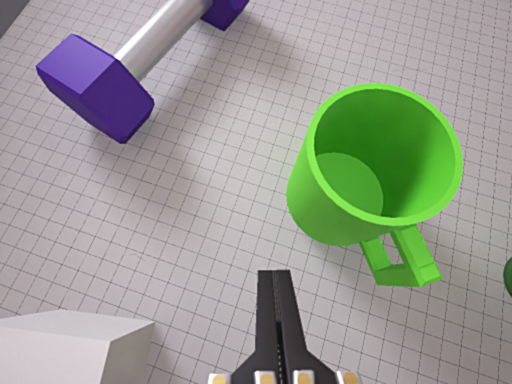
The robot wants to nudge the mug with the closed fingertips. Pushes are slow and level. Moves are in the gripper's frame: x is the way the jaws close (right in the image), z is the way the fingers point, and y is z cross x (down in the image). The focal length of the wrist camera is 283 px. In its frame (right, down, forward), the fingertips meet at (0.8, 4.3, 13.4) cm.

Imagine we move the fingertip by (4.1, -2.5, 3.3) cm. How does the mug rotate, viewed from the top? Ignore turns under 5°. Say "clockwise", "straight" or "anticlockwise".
straight

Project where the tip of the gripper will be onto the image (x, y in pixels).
(348, 198)

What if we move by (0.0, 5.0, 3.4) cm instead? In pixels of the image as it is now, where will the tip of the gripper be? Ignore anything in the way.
(266, 286)

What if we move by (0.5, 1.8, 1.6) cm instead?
(278, 279)

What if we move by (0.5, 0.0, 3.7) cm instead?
(276, 228)

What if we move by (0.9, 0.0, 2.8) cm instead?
(285, 239)

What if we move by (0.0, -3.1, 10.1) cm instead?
(264, 132)

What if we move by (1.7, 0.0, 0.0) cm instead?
(307, 282)
